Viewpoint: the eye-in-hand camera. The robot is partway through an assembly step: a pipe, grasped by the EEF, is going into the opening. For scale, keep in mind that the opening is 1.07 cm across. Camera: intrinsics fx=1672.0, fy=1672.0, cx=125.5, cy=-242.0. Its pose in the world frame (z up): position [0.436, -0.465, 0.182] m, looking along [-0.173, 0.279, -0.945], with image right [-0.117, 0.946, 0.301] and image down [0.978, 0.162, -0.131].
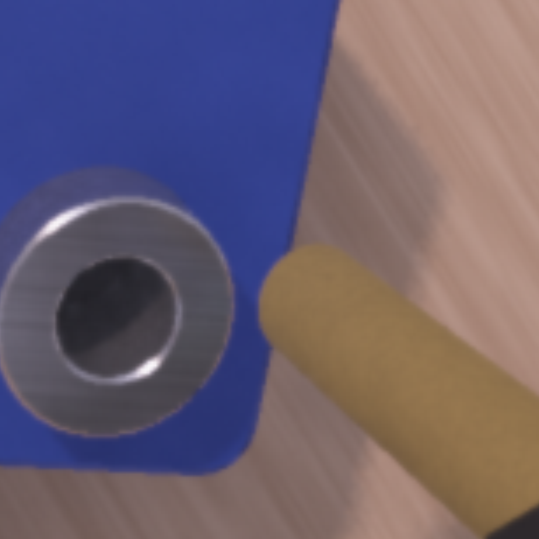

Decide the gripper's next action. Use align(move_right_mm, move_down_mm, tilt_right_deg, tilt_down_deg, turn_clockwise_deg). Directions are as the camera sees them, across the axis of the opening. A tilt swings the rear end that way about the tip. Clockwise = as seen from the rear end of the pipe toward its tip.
align(-13.6, 4.4, -5, 2, 0)
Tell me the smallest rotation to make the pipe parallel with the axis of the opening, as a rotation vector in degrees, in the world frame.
[4, 3, -1]
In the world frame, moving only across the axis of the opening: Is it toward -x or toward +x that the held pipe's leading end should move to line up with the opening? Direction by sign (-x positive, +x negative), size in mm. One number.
-6.7
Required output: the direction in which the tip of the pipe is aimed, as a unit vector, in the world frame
[-0.19, -0.07, -0.98]
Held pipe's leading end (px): (311, 301)
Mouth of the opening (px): (117, 319)
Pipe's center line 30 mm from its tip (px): (518, 473)
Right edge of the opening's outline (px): (177, 312)
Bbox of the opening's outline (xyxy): [56, 258, 177, 379]
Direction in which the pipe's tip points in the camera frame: [-0.34, -0.07, 0.94]
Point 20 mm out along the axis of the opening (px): (188, 432)
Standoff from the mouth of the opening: 10.3 mm
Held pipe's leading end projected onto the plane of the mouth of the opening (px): (267, 253)
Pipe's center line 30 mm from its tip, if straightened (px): (485, 492)
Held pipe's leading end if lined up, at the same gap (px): (151, 373)
